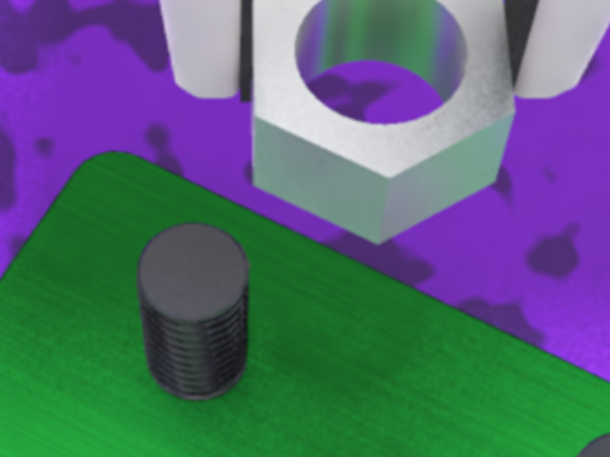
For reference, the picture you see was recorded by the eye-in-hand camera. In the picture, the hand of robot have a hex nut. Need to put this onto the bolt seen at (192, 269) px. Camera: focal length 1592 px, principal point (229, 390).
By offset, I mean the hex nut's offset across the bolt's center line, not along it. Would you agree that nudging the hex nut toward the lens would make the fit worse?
Yes
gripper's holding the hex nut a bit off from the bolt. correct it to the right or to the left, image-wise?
to the left
